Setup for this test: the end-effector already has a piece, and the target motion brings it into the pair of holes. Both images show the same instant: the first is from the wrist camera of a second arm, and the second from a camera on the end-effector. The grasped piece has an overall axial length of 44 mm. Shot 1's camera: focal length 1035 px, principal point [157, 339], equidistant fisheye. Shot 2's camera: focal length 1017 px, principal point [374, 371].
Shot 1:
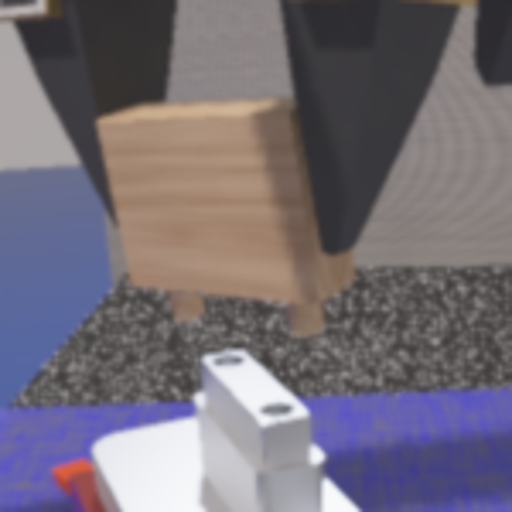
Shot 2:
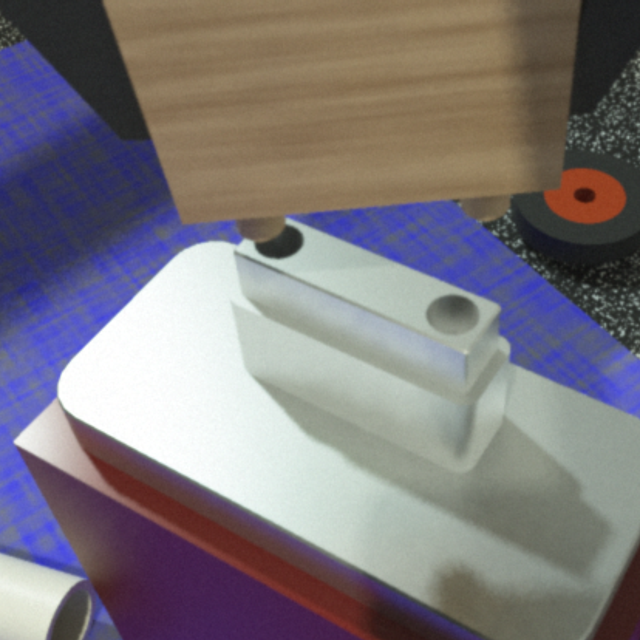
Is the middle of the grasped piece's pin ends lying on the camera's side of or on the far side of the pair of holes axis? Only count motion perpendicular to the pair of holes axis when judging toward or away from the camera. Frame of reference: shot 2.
camera's side

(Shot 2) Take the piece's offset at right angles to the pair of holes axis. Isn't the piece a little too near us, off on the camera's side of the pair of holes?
Yes

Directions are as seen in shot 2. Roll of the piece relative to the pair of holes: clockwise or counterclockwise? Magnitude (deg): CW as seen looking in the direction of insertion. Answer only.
counterclockwise, 33.9°

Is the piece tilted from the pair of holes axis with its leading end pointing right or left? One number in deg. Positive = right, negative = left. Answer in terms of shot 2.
2.9

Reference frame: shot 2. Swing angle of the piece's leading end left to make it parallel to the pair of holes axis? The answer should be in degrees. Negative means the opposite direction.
2.9

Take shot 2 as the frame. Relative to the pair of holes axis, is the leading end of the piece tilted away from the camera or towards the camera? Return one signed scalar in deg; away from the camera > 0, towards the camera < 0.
5.0

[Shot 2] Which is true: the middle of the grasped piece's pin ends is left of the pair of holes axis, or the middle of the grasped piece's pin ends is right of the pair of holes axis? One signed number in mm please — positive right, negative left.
1.9

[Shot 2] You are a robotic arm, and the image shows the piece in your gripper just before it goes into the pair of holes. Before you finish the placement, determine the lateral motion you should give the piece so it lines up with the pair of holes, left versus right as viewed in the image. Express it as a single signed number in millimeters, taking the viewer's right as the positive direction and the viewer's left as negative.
-1.9 mm
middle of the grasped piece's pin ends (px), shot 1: [246, 323]
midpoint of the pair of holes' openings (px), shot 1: [251, 383]
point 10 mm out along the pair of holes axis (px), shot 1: [248, 338]
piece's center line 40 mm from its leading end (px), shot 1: [211, 129]
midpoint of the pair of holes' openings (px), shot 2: [363, 276]
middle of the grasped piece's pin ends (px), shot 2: [373, 215]
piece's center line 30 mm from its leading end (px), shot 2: [351, 28]
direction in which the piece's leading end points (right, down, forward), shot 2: [0.08, 0.54, 0.84]
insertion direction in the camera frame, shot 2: [0.03, 0.62, 0.79]
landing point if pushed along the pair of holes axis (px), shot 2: [376, 290]
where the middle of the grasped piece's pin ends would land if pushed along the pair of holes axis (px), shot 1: [250, 390]

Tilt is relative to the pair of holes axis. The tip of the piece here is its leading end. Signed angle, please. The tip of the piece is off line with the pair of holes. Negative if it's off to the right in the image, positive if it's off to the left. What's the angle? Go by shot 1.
-5.3°
